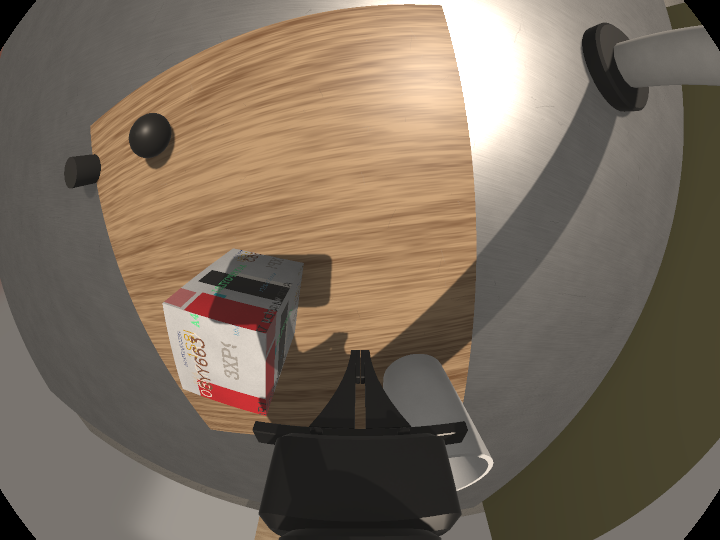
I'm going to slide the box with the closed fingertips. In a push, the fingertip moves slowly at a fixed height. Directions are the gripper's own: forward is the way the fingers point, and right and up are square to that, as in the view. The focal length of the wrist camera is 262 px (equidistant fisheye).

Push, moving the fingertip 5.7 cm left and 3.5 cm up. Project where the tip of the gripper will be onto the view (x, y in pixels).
[255, 299]

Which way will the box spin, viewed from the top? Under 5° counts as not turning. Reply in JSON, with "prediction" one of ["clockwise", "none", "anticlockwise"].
{"prediction": "anticlockwise"}
